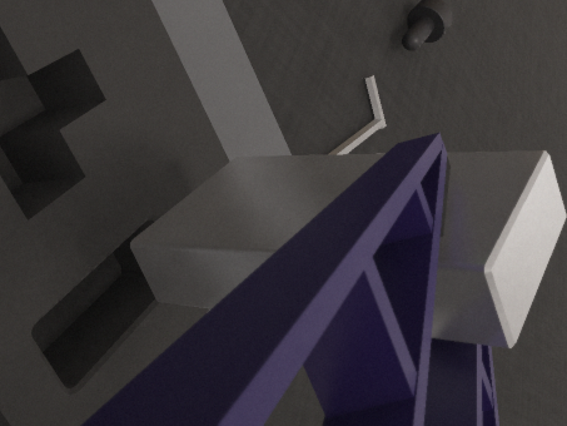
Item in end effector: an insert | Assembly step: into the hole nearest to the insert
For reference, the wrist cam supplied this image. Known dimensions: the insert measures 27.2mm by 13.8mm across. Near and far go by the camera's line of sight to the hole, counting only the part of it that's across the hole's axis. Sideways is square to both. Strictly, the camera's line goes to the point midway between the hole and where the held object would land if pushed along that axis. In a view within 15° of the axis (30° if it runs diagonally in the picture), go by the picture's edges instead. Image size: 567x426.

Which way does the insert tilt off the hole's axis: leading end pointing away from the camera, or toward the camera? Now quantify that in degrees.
Away, 5°
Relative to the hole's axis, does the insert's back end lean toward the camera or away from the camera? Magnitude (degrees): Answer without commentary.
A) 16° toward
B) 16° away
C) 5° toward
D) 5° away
C
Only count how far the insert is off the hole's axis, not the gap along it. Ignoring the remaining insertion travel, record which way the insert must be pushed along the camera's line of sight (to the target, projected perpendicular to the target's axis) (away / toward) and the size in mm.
Toward, 1.8 mm
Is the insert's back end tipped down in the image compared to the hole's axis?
Yes
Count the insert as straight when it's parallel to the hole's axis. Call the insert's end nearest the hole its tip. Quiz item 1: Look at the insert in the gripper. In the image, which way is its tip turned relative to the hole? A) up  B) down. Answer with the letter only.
A
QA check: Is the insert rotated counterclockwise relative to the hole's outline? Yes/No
No
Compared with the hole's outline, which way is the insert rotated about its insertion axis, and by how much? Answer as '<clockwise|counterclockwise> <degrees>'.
clockwise 2
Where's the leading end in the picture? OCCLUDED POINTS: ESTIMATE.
(199, 223)
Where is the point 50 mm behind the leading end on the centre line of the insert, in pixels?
(403, 233)
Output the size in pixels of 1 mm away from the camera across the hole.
4.5
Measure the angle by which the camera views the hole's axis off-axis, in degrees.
39°
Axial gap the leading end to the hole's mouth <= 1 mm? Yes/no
No
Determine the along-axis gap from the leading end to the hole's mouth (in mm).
17.2 mm
